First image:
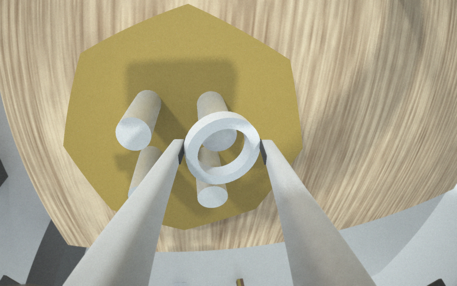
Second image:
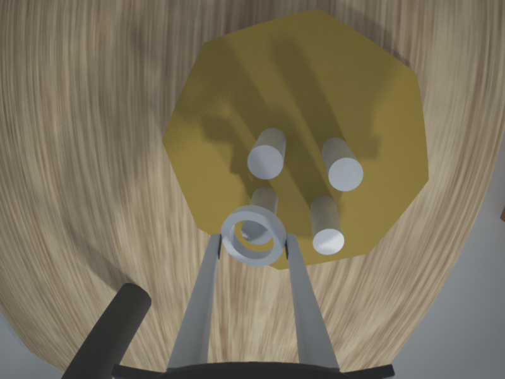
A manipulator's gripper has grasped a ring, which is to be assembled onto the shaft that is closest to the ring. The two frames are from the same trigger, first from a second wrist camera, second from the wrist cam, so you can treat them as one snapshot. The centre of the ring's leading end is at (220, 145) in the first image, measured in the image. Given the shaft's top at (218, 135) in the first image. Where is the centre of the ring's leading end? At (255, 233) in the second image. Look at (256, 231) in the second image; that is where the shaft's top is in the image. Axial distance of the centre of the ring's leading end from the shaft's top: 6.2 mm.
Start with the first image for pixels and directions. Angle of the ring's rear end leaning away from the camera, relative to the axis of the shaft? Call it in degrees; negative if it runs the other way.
2
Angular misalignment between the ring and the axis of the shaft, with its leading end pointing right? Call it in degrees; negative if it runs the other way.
-9
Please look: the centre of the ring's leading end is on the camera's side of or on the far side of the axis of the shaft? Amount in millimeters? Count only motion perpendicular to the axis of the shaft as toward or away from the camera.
2.8 mm to the far side
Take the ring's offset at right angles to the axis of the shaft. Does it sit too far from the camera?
Yes.
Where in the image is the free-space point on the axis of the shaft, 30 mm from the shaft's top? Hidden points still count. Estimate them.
(226, 167)
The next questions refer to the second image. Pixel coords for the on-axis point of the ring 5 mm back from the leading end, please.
(252, 237)
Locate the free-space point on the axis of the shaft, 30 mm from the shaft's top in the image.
(249, 260)
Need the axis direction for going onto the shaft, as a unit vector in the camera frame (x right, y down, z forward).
[0.15, -0.40, 0.90]
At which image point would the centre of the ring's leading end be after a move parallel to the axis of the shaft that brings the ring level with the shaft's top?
(256, 228)
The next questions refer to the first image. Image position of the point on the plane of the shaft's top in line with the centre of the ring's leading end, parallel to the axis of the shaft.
(218, 139)
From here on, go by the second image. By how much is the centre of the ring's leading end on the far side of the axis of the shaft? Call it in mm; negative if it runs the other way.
-2.7
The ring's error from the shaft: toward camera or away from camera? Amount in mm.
Toward camera, 2.7 mm.
